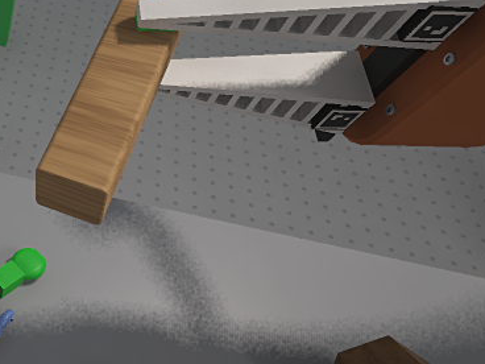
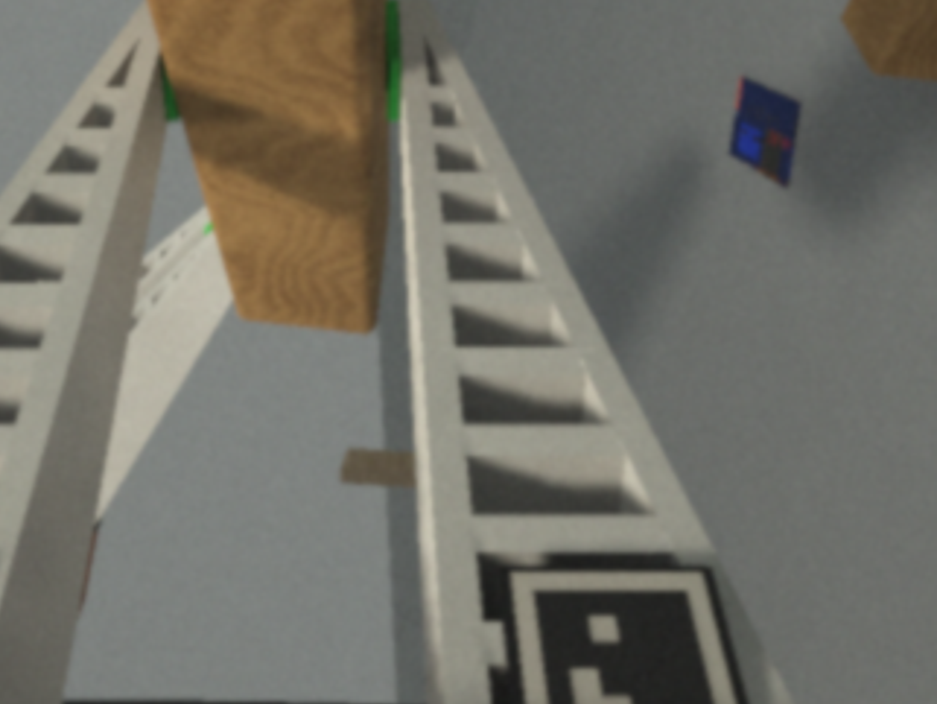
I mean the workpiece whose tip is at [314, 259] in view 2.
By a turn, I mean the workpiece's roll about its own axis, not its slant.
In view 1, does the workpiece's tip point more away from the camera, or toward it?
Toward

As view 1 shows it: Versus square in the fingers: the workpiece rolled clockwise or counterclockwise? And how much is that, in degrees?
Counterclockwise, 7.1°
